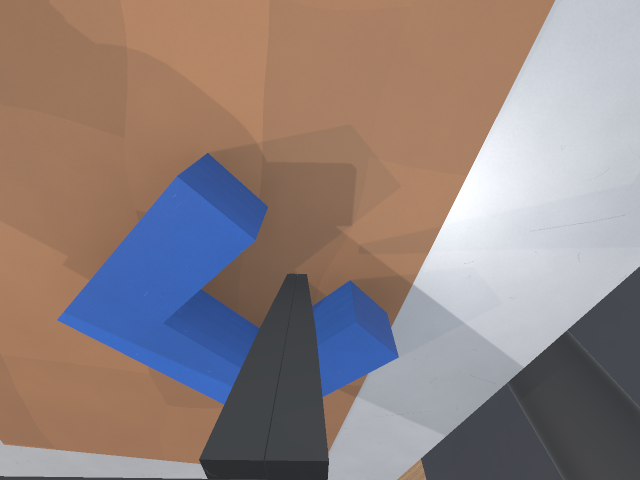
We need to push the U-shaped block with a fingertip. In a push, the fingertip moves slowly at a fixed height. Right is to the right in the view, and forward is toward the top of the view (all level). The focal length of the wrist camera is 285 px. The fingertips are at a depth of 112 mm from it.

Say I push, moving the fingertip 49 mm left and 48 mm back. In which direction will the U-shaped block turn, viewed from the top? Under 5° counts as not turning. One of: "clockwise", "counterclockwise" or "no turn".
no turn

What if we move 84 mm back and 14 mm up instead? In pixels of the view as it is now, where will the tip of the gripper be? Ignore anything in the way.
[302, 425]

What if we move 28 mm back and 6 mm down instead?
[300, 317]

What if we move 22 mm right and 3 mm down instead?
[352, 272]

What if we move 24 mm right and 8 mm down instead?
[355, 266]

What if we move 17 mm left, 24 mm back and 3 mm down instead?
[261, 315]

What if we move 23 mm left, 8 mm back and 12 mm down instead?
[248, 274]
